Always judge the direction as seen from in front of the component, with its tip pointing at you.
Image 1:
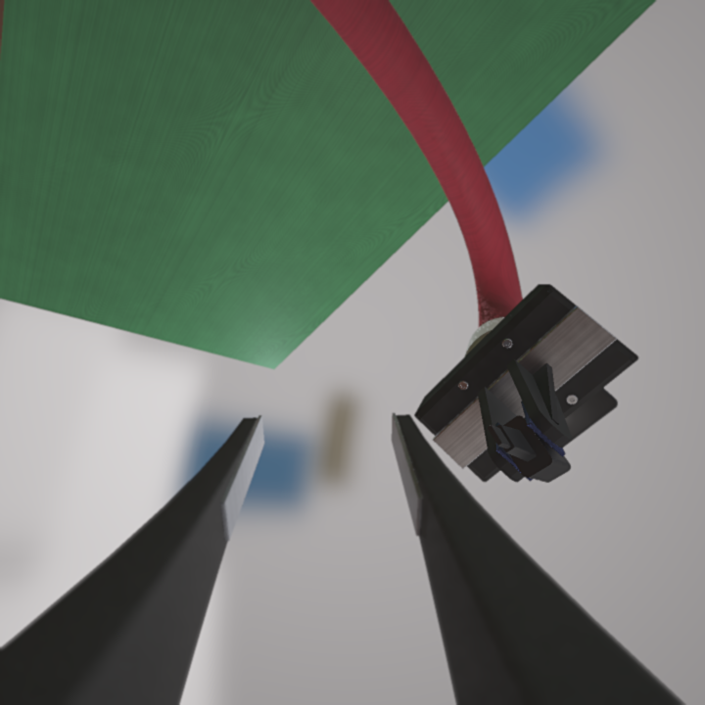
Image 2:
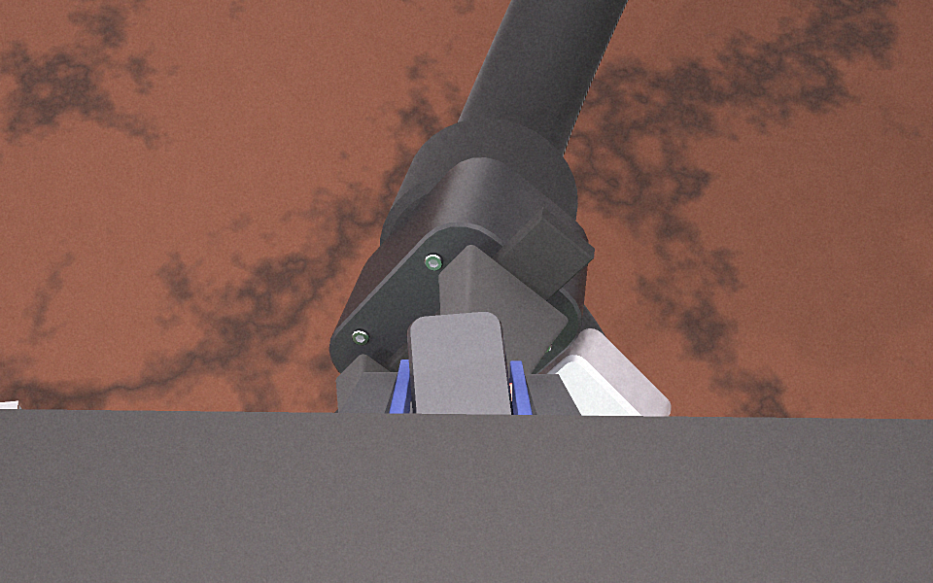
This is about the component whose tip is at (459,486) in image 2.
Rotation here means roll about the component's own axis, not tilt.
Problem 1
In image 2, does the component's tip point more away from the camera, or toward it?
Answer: Away
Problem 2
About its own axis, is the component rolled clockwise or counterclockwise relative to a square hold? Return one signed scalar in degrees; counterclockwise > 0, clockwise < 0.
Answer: -5.9
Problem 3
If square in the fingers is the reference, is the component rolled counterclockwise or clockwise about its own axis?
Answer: Clockwise
